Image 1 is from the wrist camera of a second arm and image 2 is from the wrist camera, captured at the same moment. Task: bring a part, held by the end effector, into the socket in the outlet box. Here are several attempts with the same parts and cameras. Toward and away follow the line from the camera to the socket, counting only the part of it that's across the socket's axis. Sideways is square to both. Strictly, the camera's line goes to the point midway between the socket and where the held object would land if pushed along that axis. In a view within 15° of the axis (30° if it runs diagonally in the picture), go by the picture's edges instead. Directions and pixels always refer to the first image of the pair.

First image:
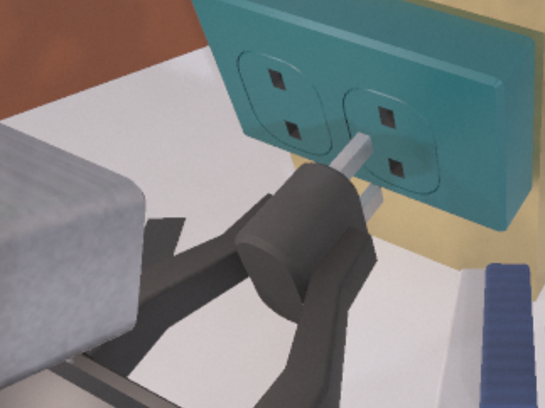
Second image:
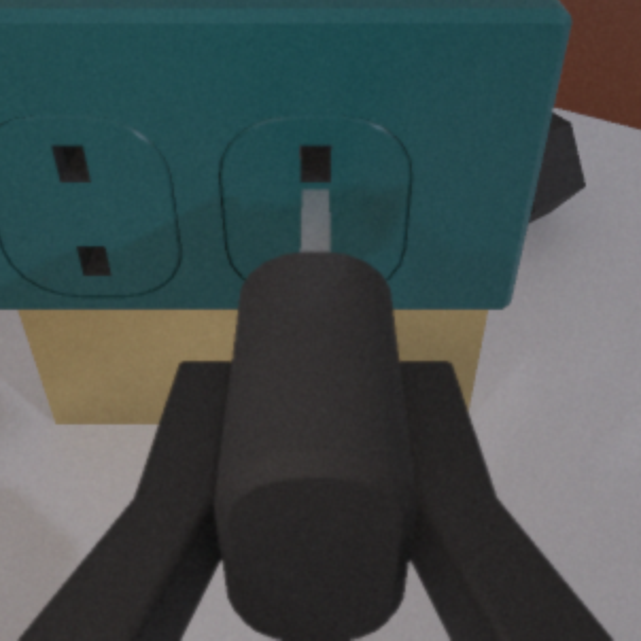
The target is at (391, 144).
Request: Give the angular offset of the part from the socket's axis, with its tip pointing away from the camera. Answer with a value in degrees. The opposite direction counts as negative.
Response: 0.0

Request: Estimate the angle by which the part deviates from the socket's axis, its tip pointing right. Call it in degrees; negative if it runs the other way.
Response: 0.0

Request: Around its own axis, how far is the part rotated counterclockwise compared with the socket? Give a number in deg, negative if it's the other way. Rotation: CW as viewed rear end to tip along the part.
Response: 0.0

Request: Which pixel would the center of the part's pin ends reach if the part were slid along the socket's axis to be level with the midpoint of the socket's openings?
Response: (391, 144)

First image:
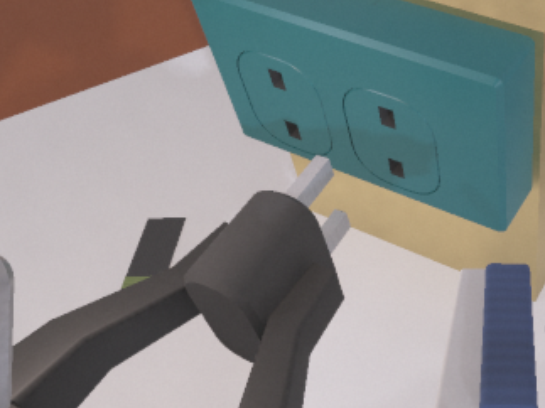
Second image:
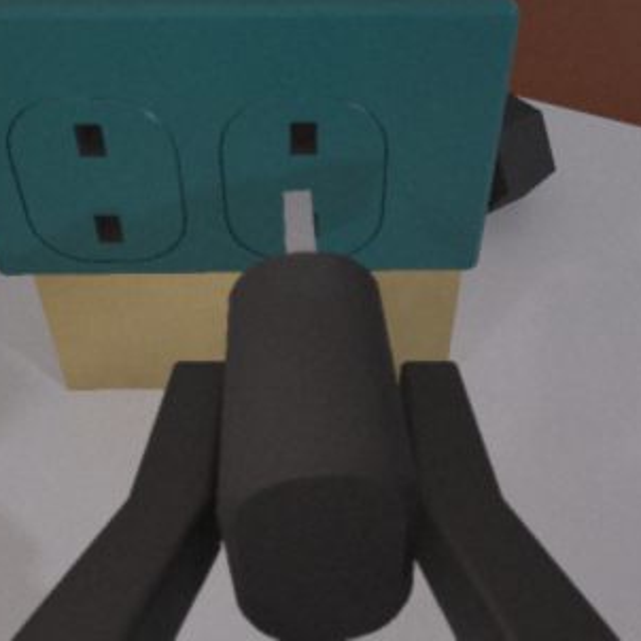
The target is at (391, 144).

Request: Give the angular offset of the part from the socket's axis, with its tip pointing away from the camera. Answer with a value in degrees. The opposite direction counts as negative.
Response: 1.7

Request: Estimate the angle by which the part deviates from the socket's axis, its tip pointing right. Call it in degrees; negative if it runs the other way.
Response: -2.2

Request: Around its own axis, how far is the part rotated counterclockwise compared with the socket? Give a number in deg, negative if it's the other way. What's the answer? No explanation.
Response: 2.4

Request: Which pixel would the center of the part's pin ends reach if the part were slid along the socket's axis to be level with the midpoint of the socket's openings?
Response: (388, 129)

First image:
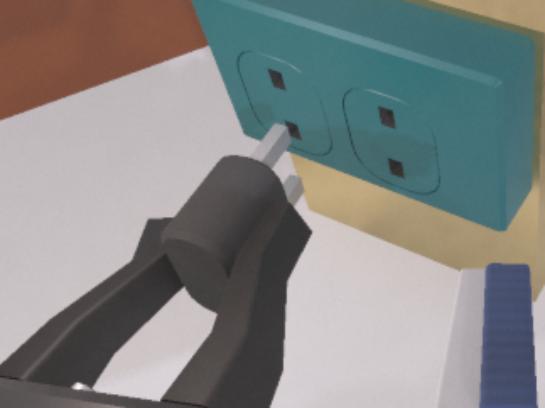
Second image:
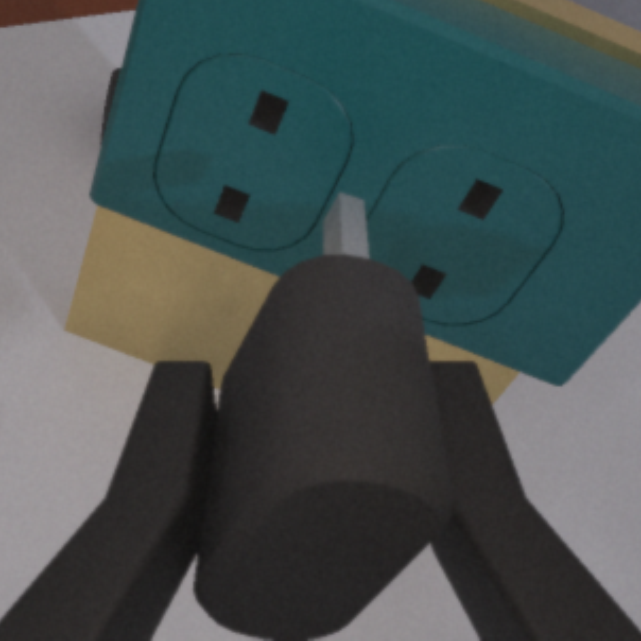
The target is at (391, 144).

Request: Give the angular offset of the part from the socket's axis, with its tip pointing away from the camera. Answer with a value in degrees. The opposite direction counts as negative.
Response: 5.7

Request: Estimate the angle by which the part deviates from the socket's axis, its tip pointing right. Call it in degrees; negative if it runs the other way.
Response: -6.7

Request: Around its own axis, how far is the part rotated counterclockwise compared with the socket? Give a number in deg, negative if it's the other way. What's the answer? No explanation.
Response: -2.3

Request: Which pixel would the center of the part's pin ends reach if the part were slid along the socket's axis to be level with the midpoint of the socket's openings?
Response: (325, 120)

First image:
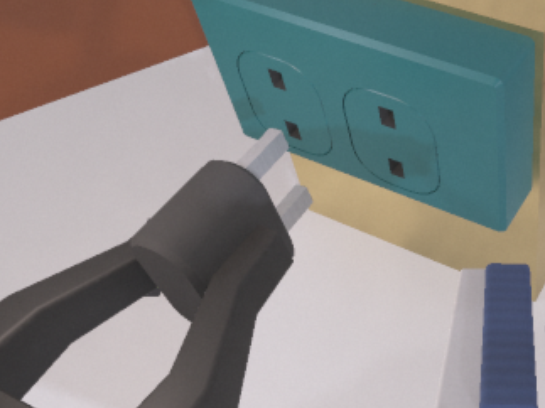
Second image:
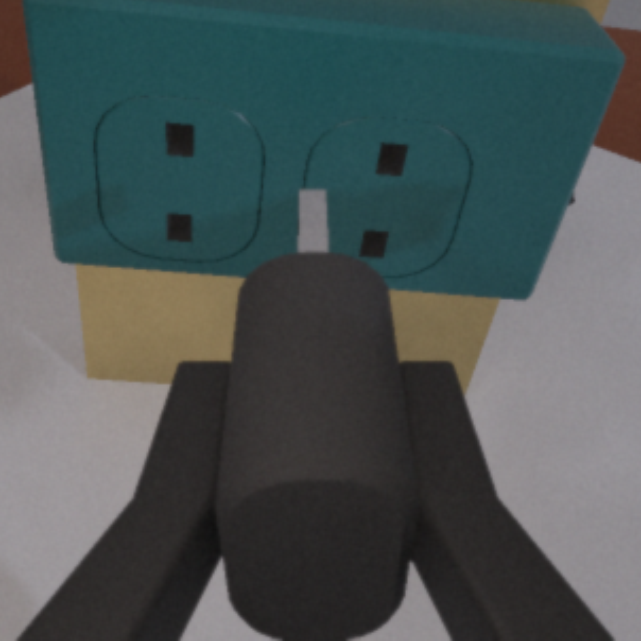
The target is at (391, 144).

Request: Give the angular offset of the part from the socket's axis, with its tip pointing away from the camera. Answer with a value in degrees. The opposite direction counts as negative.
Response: 0.5

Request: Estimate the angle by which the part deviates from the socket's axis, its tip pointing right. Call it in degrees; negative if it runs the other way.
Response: -0.7

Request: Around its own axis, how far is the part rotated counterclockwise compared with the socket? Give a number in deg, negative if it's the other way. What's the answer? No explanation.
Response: 6.4

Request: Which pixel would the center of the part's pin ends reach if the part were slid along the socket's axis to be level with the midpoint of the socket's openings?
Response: (346, 108)
